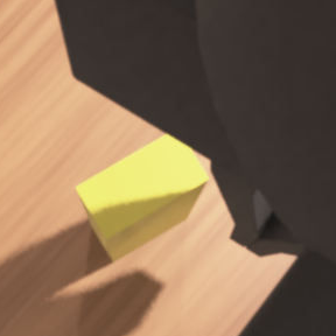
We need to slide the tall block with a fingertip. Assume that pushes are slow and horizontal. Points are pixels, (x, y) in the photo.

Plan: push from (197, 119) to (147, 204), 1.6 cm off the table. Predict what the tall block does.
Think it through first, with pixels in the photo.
In the photo, it goes mostly down.
The center of mass is at (140, 206). Projected to the push's height, it's at (139, 217).
The push's line passes through the center of mass.
Pushing down, through the center of mass, slides it with almost no turn.
Answer: It slides along with almost no turn.
